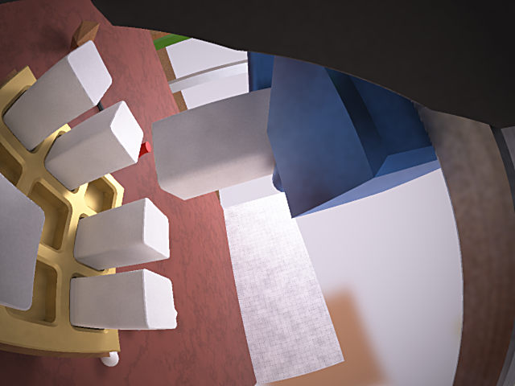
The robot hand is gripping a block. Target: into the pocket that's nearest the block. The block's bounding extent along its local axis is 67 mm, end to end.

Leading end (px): (167, 164)
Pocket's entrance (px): (48, 215)
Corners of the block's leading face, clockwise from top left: (150, 122), (174, 148), (184, 200), (158, 187)
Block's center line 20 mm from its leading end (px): (214, 149)
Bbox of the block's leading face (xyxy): [150, 122, 184, 200]
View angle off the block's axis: 72°
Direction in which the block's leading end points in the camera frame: [-0.96, 0.28, -0.05]
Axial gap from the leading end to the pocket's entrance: 77.4 mm
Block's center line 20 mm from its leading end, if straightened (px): (214, 149)
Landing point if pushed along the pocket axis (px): (55, 207)

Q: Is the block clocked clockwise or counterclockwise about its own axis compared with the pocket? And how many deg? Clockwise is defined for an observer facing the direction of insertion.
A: Counterclockwise, 23°

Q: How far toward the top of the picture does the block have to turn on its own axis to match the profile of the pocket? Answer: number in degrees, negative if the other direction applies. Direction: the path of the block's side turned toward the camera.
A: 23

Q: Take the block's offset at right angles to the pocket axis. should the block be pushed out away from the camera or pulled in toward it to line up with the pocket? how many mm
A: pulled in toward the camera, 7.6 mm

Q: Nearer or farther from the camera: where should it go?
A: nearer

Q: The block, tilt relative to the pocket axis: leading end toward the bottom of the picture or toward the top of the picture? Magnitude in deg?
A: Down, 1°

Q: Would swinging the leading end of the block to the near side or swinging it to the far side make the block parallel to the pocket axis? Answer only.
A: Far side

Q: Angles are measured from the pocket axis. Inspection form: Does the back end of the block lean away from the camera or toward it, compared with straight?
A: The back end leans 2° away from the camera.

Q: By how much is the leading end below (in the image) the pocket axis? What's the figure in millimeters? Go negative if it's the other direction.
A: -2.2
